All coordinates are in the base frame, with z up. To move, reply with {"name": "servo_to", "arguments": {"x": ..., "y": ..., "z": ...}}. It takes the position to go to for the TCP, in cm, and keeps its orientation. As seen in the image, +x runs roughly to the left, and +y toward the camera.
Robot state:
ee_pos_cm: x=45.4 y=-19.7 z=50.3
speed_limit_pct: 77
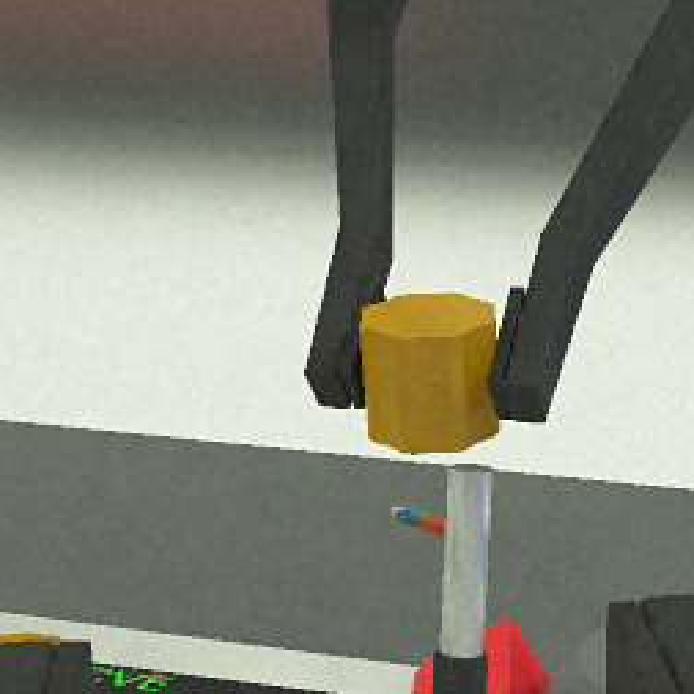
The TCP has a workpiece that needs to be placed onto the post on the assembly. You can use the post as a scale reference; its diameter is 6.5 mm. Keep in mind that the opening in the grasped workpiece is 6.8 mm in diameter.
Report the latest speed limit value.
77%
